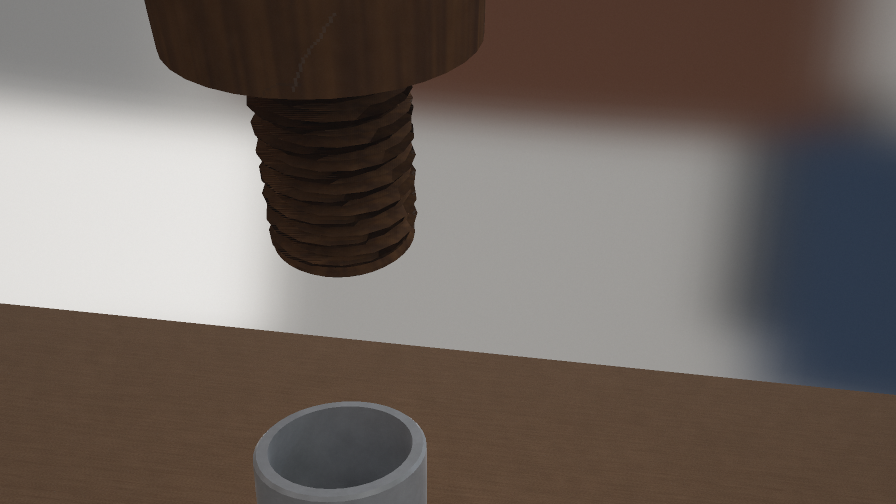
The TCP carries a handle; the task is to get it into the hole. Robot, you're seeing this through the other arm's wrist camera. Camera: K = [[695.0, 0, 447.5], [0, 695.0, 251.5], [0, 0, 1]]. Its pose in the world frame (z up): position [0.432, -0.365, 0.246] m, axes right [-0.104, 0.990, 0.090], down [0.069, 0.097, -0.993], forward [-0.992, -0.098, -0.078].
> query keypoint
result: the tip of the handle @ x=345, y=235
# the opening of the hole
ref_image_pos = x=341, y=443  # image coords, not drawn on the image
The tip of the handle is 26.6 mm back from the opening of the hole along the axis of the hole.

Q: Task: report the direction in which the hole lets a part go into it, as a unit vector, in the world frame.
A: [-0.24, 0.06, -0.97]

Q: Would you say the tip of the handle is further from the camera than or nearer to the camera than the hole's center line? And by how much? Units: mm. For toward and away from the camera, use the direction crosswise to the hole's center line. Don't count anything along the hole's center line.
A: 0.5 mm nearer

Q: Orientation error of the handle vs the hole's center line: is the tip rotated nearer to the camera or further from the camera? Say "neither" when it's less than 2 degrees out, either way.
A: further

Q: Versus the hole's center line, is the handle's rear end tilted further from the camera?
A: no

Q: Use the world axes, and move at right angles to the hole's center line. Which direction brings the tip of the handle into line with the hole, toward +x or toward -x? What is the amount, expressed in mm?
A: 0.0 mm

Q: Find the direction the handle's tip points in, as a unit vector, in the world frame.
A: [-0.55, 0.00, -0.83]

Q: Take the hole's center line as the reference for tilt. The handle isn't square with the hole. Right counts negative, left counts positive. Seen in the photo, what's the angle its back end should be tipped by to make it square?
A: -3°

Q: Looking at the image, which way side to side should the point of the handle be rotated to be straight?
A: Left

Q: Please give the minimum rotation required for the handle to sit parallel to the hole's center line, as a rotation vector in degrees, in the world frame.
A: [3, -20, -2]
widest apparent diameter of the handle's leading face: 133 px
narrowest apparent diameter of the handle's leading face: 78 px
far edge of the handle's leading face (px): x=341, y=198
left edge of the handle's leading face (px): x=277, y=240
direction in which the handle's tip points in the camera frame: [-0.01, 0.79, 0.61]
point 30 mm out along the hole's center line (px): x=328, y=204
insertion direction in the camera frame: [0.00, 0.95, 0.31]
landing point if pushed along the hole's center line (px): x=354, y=444
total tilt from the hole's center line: 20 degrees
